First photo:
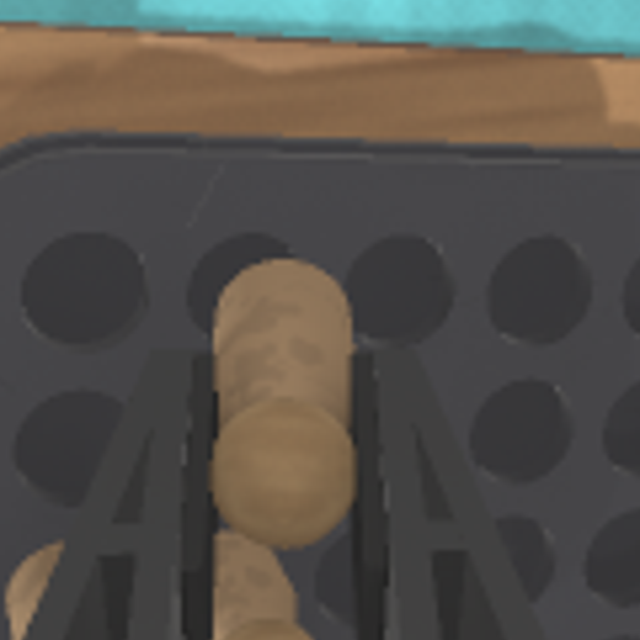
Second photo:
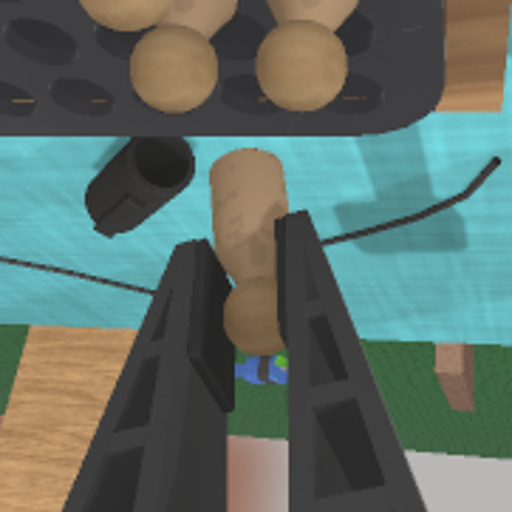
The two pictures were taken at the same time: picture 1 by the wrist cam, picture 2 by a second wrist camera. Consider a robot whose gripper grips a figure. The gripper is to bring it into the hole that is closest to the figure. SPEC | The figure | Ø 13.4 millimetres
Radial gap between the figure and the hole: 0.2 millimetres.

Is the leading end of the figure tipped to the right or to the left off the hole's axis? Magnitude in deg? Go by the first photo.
Right, 15.6°
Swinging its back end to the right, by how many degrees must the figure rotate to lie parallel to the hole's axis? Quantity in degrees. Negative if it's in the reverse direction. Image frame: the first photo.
15.6
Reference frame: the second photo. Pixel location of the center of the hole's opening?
(253, 95)
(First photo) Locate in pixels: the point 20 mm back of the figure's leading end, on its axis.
(283, 418)
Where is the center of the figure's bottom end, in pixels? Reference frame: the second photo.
(246, 170)
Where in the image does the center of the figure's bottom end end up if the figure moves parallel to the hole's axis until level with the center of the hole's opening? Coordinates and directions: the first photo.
(246, 276)
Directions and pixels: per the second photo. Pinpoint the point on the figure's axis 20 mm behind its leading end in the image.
(256, 266)
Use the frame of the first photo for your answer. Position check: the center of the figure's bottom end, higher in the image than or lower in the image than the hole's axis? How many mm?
Higher, 2 mm
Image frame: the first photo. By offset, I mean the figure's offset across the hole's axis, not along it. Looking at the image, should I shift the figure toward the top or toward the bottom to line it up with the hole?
Shift it toward the bottom of the image.
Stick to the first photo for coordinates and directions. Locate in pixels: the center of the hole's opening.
(248, 293)
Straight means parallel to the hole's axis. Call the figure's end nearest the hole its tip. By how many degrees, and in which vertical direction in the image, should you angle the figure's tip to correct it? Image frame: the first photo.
6.2° down
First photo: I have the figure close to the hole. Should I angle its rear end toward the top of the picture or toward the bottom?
Top
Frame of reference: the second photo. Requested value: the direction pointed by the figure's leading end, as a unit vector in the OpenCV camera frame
[-0.10, -0.75, 0.65]
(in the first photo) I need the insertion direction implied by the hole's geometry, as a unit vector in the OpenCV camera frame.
[-0.29, -0.22, 0.93]
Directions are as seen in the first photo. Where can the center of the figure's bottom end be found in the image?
(283, 318)
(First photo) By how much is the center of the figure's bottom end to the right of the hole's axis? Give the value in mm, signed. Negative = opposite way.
0
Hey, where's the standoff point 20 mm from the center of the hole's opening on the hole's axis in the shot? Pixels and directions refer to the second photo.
(237, 191)
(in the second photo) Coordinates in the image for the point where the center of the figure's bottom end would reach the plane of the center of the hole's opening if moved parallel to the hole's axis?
(257, 101)
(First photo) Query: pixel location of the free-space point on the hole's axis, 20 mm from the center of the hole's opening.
(299, 354)
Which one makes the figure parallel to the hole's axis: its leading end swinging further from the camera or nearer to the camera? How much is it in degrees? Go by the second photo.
Nearer, 12.2°
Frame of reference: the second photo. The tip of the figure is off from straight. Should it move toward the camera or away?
toward
